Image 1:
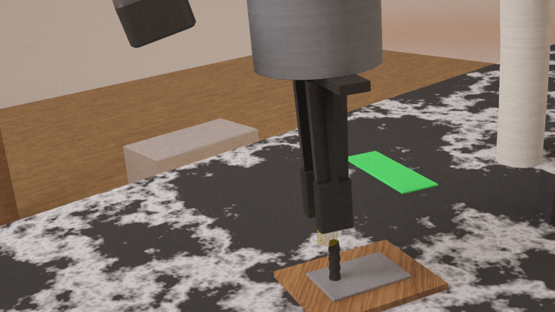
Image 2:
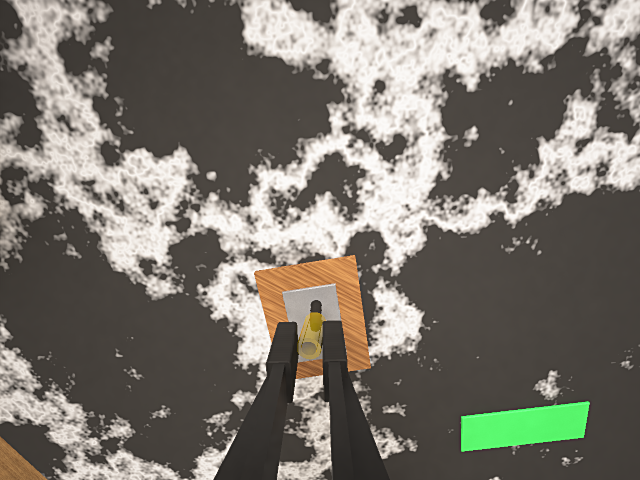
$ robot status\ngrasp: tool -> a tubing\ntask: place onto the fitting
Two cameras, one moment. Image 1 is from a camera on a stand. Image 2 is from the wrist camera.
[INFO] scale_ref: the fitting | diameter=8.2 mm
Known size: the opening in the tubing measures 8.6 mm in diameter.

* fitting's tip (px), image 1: (334, 241)
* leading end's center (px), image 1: (327, 241)
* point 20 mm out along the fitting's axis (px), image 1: (333, 214)
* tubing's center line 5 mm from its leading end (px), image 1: (327, 235)
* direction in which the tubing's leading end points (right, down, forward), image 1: [0.01, 0.89, 0.45]
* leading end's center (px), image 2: (315, 321)
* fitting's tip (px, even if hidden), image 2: (315, 327)
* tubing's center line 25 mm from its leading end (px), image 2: (308, 348)
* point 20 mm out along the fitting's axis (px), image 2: (314, 348)
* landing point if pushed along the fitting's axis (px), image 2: (315, 320)
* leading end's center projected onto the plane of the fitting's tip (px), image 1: (327, 242)
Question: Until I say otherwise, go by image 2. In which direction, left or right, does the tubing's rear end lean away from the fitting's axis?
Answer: left
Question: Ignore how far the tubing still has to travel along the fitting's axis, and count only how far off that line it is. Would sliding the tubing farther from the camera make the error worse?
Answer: No
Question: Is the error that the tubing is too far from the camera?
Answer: No
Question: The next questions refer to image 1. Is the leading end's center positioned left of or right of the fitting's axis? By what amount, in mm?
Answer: left, 4.6 mm
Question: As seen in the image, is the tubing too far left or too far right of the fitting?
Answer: Too far left
